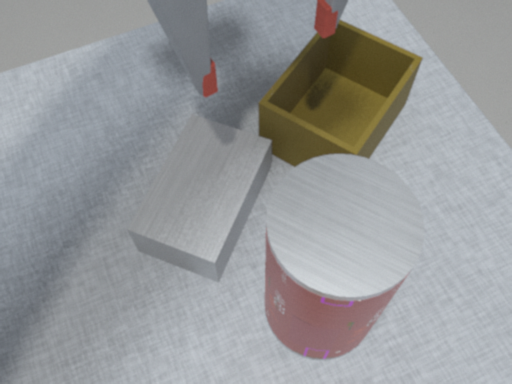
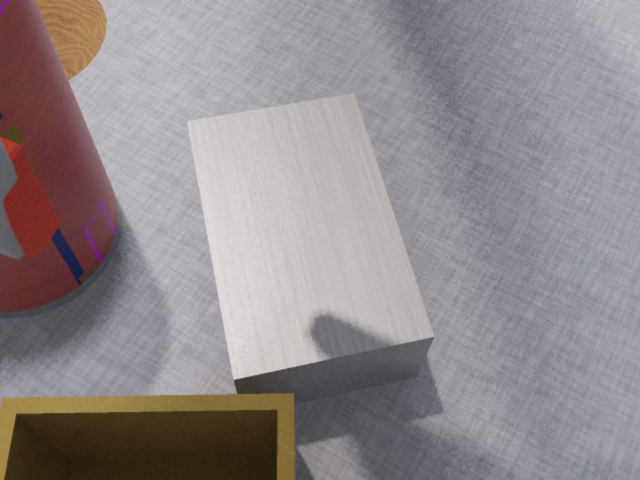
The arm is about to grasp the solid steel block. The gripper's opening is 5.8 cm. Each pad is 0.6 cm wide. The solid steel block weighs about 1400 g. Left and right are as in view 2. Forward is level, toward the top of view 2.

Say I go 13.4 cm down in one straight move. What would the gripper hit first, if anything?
The tray
